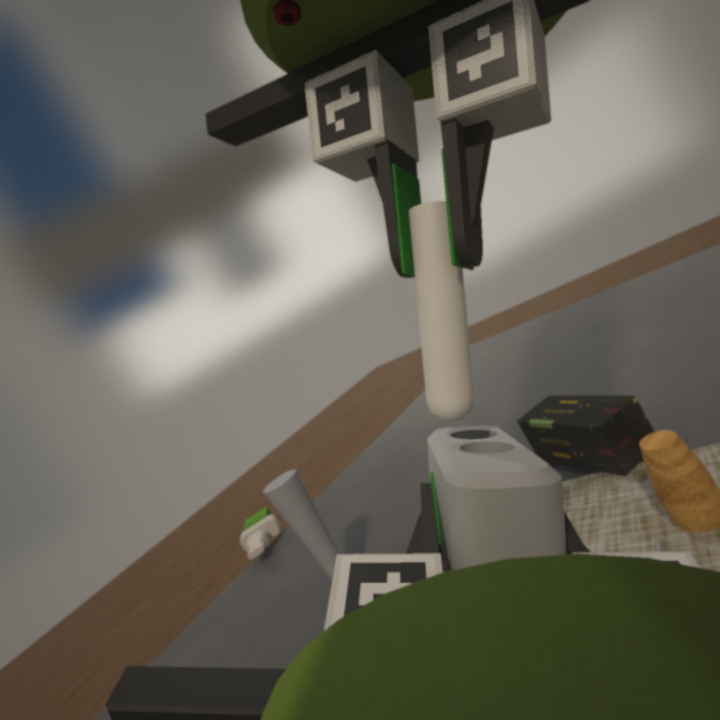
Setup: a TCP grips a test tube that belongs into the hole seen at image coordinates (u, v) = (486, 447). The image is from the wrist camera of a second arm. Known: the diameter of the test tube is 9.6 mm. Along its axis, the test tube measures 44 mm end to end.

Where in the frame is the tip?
(452, 421)

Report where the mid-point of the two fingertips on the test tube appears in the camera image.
(439, 271)

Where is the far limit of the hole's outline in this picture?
(485, 441)

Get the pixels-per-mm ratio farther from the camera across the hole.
1.2

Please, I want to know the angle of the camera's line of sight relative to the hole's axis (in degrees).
77

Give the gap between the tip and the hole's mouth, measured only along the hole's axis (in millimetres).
4.4

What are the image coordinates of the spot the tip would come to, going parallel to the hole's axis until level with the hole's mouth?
(453, 442)

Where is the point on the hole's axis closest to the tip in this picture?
(484, 424)

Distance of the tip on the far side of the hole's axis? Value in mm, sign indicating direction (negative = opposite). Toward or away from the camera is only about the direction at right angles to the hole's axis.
4.7

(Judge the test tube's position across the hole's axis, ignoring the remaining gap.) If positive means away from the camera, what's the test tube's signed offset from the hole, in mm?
+4.7 mm

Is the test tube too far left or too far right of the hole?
left

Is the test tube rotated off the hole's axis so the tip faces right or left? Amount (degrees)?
1° right

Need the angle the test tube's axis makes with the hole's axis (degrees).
2
